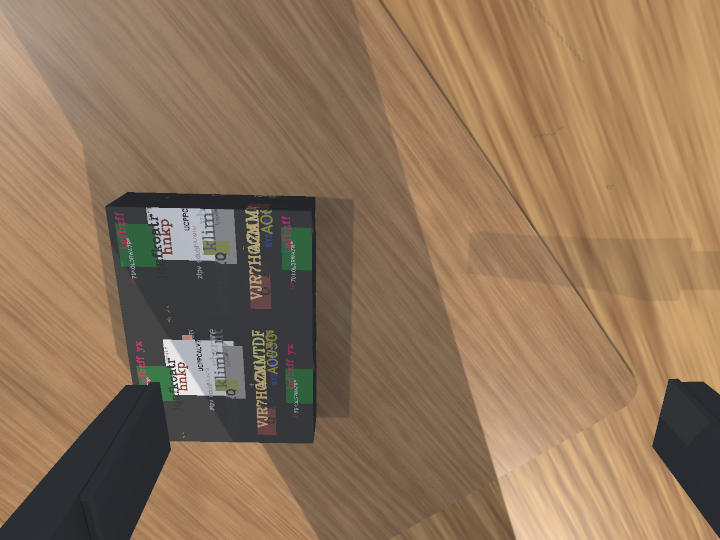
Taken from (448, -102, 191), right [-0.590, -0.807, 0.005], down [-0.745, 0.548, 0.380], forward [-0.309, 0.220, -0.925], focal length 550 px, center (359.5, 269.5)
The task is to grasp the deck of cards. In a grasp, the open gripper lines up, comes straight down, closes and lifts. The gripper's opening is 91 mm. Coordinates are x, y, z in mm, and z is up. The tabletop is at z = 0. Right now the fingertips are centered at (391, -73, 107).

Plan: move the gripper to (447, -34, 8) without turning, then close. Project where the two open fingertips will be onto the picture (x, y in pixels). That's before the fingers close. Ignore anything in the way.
(59, 176) and (330, 175)

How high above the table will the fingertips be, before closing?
8 mm

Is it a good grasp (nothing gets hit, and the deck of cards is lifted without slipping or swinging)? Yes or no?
No
